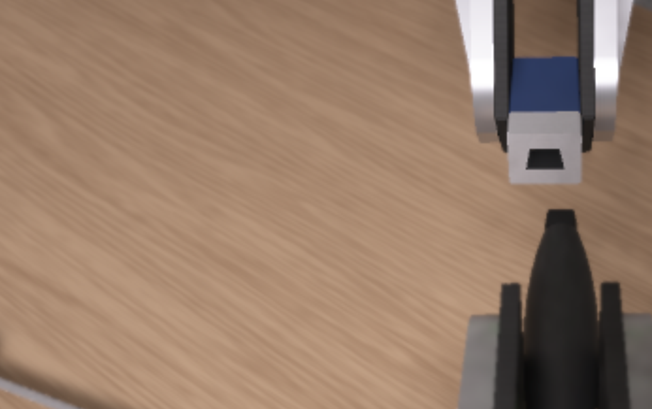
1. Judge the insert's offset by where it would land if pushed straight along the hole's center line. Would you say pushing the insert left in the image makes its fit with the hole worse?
No
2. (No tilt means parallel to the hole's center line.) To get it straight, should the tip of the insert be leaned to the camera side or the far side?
Lean it 3° to the camera side.
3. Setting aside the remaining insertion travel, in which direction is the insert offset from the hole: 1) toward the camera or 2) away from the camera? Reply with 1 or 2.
2
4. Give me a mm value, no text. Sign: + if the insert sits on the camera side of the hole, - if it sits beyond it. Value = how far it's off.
-7.0
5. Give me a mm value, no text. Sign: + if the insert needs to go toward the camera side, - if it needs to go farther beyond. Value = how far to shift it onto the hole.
7.0
